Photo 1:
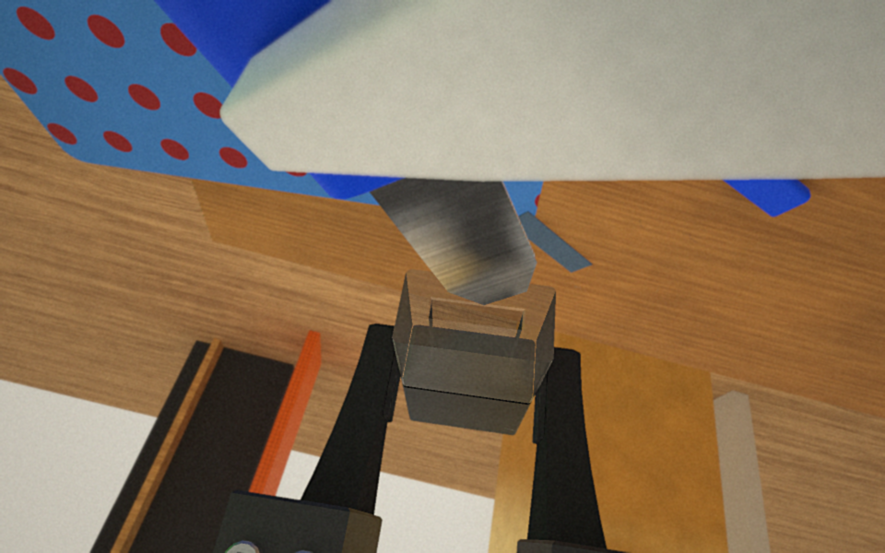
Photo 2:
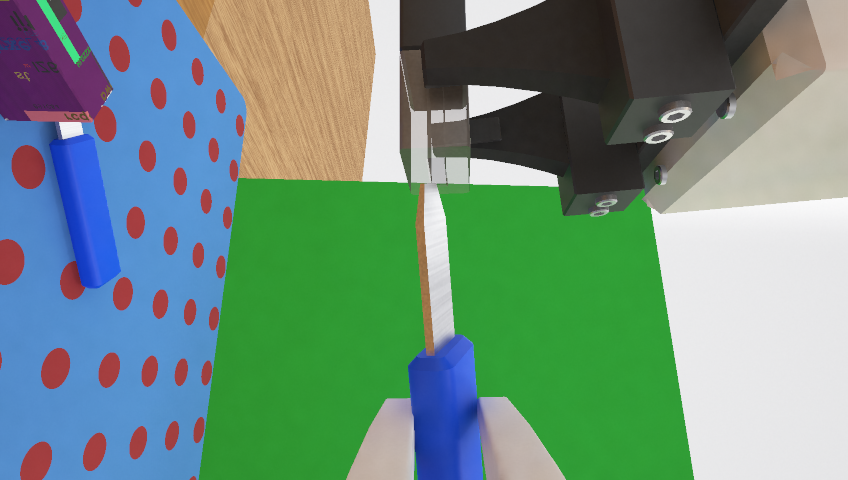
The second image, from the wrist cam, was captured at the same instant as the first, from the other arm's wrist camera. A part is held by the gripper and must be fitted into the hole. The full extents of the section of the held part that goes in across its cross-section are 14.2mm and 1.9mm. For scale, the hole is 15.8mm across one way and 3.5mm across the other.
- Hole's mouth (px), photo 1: (476, 313)
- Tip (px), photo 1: (504, 296)
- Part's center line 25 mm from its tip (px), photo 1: (450, 206)
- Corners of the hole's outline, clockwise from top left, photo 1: (431, 298), (523, 310), (522, 328), (428, 316)
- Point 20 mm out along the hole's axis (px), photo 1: (484, 248)
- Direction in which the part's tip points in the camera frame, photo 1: [0.37, 0.48, 0.80]
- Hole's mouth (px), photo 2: (437, 173)
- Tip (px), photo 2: (428, 183)
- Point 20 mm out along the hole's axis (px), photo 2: (439, 261)
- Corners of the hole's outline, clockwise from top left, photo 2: (427, 158), (444, 158), (446, 185), (431, 186)
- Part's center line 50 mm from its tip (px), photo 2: (446, 409)
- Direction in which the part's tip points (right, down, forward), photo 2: [-0.08, -0.99, -0.11]
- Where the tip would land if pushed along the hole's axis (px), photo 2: (428, 165)
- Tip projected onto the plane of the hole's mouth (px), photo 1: (502, 307)
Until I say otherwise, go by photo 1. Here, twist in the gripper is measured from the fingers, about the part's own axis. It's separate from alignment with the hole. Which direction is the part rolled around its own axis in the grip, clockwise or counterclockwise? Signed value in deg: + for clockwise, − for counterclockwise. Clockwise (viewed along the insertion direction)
-20
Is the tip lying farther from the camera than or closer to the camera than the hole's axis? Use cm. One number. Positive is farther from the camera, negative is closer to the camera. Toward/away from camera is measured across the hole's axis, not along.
0.21
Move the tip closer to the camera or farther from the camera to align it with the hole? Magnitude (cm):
Closer, 0.21 cm
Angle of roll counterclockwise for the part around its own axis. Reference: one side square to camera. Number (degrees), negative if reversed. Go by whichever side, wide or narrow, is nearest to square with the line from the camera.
-15
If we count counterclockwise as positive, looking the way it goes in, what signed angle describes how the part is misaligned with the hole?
17°
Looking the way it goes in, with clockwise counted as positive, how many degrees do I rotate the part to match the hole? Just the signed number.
+17
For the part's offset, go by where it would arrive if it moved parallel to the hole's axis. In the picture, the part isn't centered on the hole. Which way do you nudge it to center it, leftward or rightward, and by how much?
Leftward, 4.2 mm
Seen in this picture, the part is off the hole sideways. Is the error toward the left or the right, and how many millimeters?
Toward the right, 4.2 mm
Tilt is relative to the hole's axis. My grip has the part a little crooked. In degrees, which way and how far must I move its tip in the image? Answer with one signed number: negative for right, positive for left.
21°
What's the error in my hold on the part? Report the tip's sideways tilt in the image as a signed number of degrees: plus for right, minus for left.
21°
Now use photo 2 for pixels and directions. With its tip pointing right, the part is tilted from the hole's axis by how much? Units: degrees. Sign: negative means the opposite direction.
-4
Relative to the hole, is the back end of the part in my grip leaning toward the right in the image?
Yes
